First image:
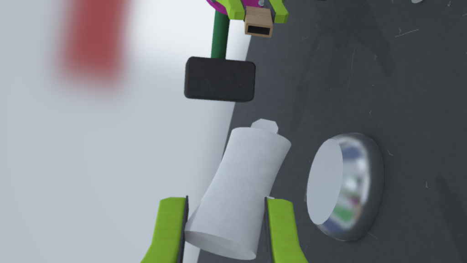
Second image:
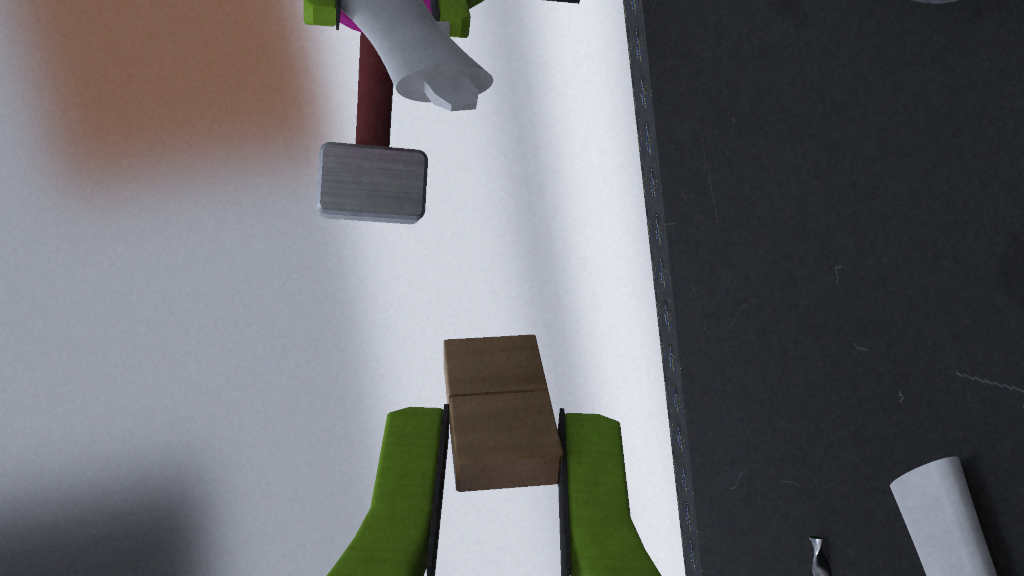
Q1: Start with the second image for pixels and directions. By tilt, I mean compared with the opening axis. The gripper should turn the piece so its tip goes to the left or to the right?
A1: So the tip goes to the left.

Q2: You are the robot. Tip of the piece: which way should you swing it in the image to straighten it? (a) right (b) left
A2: b

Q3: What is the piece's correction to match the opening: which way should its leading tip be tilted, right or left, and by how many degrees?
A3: Left, 16.0 degrees

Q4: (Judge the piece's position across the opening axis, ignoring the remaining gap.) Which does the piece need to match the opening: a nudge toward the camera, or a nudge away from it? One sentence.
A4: It needs a nudge away from the camera.

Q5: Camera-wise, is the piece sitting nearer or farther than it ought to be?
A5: nearer

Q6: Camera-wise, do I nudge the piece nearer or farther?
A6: farther

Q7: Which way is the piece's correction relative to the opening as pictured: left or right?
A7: Left

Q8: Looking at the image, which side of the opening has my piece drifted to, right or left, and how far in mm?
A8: Right, 3.2 mm

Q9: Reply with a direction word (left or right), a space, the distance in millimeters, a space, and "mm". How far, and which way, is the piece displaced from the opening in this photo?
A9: right 3.2 mm

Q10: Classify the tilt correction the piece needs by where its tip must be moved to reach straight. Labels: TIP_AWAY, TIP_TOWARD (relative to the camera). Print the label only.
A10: TIP_TOWARD

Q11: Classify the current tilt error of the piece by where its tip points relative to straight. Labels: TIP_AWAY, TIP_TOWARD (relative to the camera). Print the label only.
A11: TIP_AWAY
